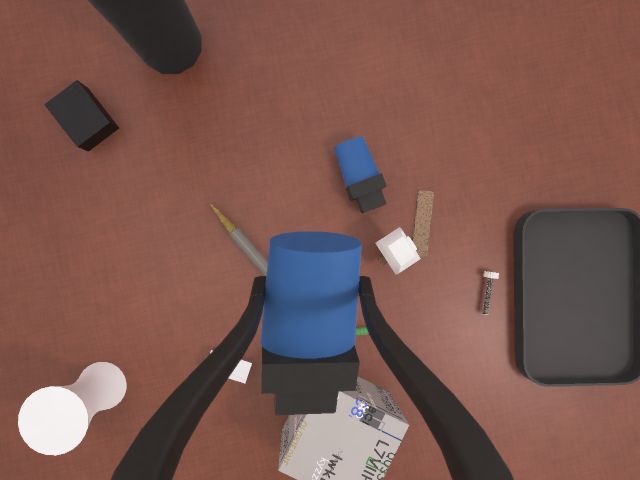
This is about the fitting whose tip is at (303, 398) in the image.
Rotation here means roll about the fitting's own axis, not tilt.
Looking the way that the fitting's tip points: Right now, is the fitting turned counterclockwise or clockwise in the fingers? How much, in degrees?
6° counterclockwise
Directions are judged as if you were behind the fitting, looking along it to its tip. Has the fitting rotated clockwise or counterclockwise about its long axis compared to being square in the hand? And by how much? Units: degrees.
6° counterclockwise
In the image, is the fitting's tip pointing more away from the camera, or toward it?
away
